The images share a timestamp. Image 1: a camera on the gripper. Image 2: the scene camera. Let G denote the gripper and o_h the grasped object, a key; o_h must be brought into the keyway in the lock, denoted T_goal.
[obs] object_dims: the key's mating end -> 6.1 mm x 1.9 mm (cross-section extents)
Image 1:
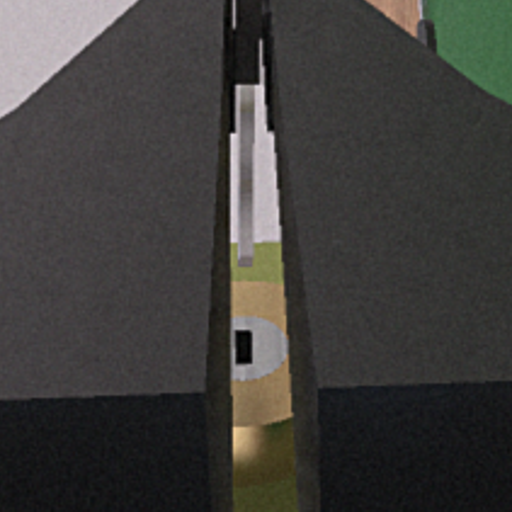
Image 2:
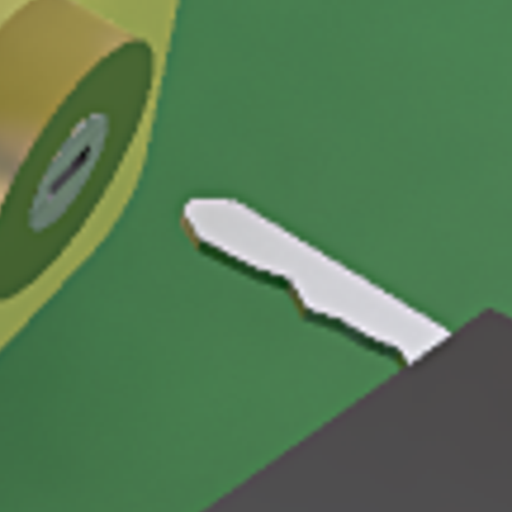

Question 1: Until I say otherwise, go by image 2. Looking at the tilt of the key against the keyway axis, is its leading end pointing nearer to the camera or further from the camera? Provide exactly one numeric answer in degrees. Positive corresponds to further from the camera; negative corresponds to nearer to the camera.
-2.0
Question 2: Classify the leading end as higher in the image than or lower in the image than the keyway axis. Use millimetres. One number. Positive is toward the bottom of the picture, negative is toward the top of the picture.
-2.4
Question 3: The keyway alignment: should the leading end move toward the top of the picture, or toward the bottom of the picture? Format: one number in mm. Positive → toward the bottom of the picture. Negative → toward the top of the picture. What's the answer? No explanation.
2.4
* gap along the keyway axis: 10.7 mm
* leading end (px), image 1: (245, 262)
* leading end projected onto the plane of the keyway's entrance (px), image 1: (248, 328)
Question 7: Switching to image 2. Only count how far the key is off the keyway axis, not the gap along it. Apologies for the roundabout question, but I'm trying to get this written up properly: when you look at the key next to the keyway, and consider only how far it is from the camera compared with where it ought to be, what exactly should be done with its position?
Move it closer to the camera
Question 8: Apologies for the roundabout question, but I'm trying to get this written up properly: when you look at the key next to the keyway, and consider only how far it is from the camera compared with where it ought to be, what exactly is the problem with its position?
It's too far from the camera
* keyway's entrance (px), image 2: (68, 172)
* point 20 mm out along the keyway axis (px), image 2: (252, 280)
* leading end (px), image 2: (186, 210)
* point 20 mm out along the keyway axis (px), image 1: (238, 219)
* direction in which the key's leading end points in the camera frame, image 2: [-0.78, -0.54, 0.31]
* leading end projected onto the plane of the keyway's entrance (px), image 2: (89, 153)
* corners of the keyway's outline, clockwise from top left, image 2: (90, 142), (86, 159), (46, 201), (49, 185)
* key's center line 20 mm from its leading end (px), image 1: (246, 131)
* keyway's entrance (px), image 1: (243, 347)
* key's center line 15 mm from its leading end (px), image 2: (325, 296)
